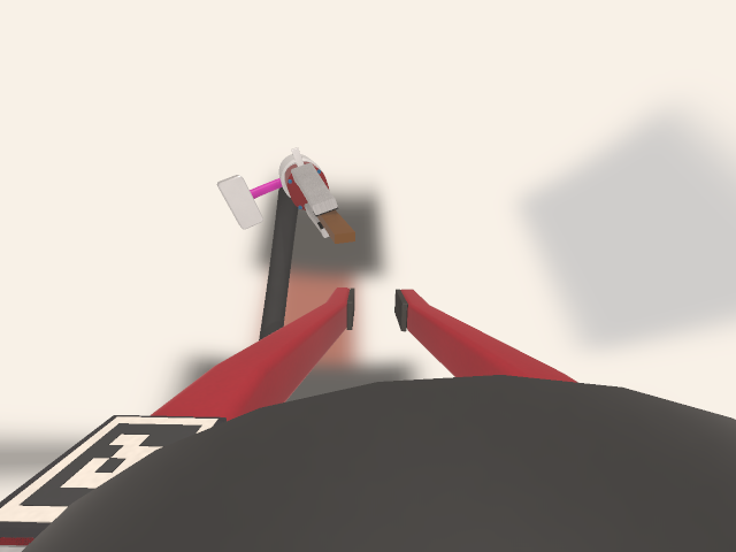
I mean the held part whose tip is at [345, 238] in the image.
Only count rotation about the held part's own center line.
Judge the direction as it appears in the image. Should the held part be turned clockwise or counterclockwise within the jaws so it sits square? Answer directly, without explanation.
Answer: counterclockwise
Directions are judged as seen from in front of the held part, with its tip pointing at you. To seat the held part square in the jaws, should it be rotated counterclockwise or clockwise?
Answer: counterclockwise
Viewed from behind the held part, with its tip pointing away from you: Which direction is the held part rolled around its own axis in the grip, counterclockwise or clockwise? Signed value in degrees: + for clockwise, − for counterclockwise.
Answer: -15
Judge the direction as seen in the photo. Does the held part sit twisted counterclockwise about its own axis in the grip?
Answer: no
